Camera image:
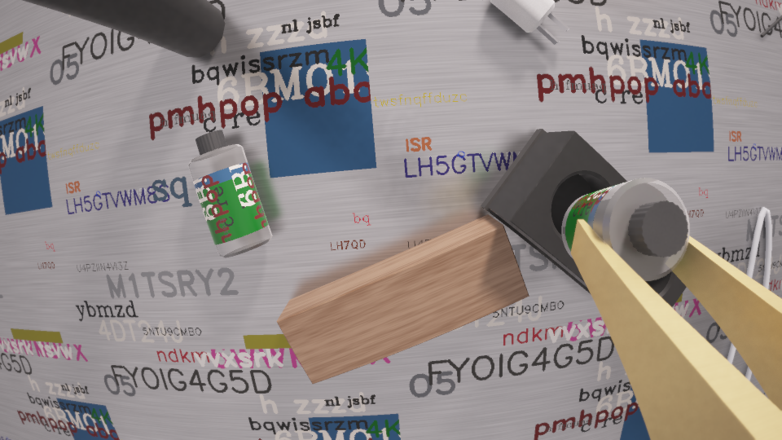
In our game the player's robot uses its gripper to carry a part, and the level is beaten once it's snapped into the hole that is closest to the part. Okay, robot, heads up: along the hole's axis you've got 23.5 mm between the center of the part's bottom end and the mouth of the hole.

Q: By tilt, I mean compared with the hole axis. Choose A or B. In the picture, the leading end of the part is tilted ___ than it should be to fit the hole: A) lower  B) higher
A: A
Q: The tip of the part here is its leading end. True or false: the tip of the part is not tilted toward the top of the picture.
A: True
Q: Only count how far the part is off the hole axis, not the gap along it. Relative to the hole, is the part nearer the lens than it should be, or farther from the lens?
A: Nearer
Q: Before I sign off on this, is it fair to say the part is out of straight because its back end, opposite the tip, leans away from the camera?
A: No
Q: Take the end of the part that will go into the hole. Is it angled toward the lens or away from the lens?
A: Away from the lens
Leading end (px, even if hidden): [595, 230]
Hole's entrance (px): [583, 208]
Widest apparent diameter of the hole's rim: 69 px
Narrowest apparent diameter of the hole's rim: 60 px
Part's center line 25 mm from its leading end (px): [613, 230]
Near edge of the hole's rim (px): [554, 197]
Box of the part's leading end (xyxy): [564, 197, 624, 264]
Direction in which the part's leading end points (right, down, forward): [0.16, 0.02, 0.99]
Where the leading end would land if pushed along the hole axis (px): [575, 222]
